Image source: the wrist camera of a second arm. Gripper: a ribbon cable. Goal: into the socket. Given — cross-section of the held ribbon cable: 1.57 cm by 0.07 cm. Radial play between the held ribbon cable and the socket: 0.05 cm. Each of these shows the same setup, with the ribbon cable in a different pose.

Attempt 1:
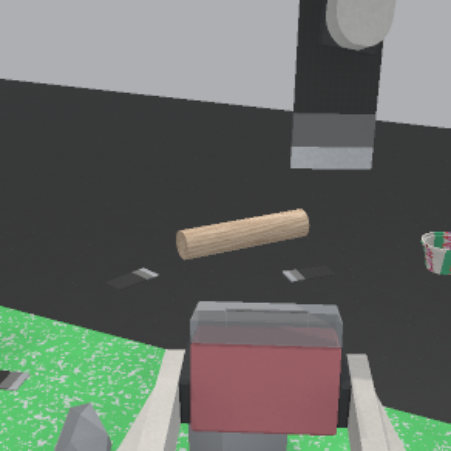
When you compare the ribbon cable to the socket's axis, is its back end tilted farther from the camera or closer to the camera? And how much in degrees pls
7 degrees closer
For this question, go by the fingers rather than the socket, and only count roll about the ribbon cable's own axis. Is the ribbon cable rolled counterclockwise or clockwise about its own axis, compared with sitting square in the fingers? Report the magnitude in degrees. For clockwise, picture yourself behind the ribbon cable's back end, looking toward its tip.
9 degrees clockwise
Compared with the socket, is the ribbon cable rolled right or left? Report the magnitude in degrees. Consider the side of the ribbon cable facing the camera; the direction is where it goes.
12 degrees right
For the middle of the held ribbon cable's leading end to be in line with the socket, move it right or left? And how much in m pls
0.0114 m left
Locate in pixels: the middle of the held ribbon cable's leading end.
(330, 168)
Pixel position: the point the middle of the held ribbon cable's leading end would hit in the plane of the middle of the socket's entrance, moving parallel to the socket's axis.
(323, 312)

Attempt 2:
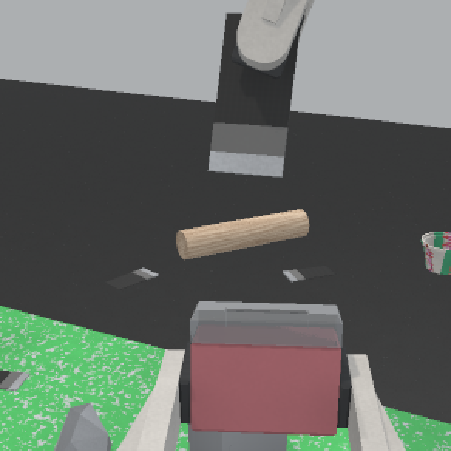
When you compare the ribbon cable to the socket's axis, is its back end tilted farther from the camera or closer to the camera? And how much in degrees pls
14 degrees farther
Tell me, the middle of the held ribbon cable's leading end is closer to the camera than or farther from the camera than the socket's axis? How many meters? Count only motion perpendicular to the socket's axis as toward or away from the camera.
0.0116 m farther
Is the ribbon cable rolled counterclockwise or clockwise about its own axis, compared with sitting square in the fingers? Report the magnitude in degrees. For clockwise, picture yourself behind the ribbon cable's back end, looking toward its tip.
12 degrees clockwise
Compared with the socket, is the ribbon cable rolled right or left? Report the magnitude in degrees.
12 degrees left
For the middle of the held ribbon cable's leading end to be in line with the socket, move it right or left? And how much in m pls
0.0052 m right
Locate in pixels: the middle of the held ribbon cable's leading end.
(244, 173)
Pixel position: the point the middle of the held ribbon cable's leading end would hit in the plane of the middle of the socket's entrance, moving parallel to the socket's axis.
(242, 297)

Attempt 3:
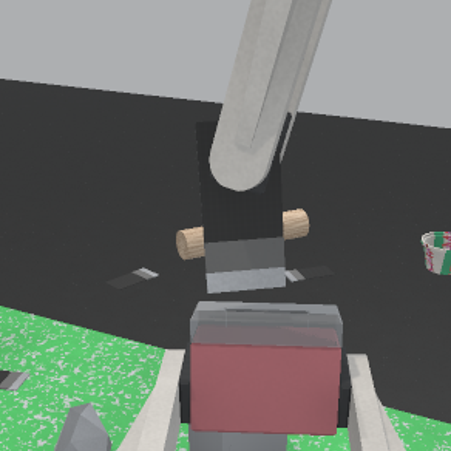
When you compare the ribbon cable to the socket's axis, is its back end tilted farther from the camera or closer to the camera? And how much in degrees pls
1 degree closer
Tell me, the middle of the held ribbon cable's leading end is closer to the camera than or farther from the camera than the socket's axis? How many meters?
0.0002 m closer
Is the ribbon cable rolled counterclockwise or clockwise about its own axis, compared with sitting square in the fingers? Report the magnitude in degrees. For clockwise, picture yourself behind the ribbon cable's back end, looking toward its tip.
20 degrees counterclockwise
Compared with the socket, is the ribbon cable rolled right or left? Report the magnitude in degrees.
11 degrees right
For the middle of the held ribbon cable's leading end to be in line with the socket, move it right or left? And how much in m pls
0.0042 m right
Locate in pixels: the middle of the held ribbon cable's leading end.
(246, 289)
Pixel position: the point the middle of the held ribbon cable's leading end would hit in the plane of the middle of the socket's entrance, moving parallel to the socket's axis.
(246, 310)

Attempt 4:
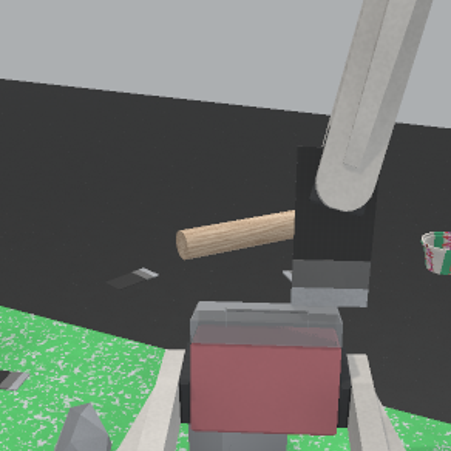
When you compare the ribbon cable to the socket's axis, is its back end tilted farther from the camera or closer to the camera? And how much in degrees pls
10 degrees closer
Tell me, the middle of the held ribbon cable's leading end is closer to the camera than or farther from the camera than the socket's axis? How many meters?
0.0059 m farther
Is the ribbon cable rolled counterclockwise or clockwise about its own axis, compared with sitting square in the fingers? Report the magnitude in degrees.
0 degrees
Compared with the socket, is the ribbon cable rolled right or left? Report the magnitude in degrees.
0 degrees
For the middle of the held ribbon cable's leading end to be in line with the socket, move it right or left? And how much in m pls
0.0126 m left
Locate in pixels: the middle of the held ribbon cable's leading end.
(328, 305)
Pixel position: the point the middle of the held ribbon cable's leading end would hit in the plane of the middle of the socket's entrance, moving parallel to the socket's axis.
(328, 306)

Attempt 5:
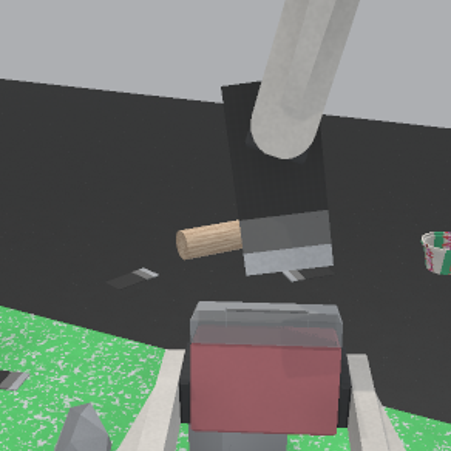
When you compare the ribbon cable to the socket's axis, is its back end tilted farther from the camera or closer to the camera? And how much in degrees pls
3 degrees closer
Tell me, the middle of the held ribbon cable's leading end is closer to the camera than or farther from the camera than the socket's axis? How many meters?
0.0125 m closer
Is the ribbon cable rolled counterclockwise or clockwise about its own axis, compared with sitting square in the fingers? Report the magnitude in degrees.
0 degrees
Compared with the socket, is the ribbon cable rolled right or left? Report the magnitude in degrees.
0 degrees
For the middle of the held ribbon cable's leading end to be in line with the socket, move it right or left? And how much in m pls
0.0041 m left
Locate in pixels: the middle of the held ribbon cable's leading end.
(289, 270)
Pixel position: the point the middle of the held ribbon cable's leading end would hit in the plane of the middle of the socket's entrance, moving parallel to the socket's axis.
(287, 328)

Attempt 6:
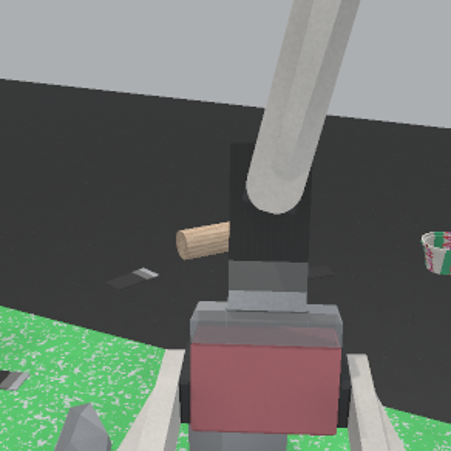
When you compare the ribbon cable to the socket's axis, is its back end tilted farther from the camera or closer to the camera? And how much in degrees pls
0 degrees
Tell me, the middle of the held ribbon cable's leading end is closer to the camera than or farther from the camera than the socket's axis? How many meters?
0.0000 m
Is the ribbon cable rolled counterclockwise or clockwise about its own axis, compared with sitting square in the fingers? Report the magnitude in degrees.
0 degrees
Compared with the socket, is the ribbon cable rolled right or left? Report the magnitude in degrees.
0 degrees
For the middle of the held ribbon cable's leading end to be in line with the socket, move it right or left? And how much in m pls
0.0000 m
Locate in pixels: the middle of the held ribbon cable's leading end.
(267, 310)
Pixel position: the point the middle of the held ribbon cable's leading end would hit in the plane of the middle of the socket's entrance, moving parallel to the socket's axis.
(267, 311)

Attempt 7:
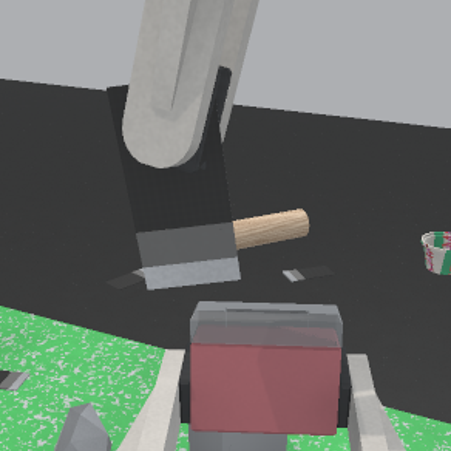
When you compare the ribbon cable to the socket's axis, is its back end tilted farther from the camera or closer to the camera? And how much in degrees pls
11 degrees closer
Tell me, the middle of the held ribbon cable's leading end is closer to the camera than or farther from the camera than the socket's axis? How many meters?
0.0219 m closer
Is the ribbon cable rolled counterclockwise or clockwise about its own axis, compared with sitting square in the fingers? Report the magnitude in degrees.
13 degrees counterclockwise
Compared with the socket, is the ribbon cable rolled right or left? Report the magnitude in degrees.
1 degree right
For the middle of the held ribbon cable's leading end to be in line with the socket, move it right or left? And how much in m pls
0.0134 m right
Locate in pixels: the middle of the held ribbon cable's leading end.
(194, 283)
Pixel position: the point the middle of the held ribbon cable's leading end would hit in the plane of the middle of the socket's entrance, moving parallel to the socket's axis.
(194, 341)

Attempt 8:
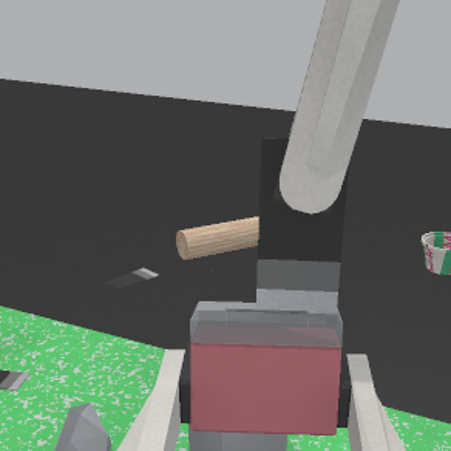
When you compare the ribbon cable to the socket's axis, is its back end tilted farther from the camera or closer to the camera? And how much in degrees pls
9 degrees closer
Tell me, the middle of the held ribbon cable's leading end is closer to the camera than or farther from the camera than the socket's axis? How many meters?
0.0037 m closer
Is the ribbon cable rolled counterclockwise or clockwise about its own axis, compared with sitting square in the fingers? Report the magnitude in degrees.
0 degrees
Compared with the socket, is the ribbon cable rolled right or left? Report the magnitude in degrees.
0 degrees
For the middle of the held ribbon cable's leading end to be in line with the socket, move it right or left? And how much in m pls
0.0058 m left
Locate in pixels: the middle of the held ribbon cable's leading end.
(296, 308)
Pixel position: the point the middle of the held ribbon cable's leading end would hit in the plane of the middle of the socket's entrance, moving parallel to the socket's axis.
(295, 316)
